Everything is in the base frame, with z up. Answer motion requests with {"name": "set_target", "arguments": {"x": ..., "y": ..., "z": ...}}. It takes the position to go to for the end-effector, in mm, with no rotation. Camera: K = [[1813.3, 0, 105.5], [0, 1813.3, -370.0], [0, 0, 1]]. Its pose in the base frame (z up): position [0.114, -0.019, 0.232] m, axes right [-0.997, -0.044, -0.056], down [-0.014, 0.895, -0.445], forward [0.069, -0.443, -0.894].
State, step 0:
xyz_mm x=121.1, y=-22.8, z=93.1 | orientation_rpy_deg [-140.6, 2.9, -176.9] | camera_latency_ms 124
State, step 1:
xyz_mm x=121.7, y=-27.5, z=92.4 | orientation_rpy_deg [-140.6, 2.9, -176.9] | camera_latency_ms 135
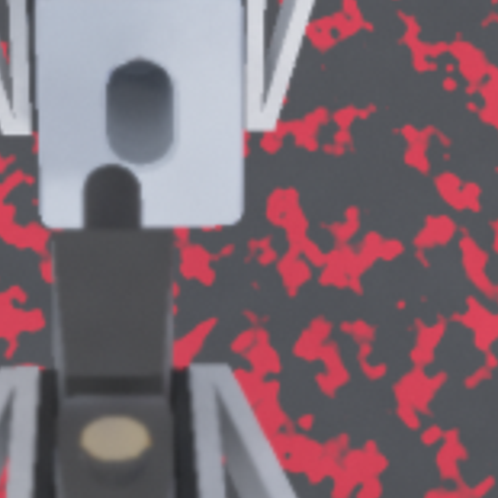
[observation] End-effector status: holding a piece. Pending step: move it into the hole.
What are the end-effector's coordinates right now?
x=121.7, y=-27.5, z=92.4

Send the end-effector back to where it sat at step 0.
{"name": "set_target", "arguments": {"x": 121.1, "y": -22.8, "z": 93.1}}

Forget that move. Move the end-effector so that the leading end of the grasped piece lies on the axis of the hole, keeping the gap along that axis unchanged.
{"name": "set_target", "arguments": {"x": 119.2, "y": -30.7, "z": 94.8}}
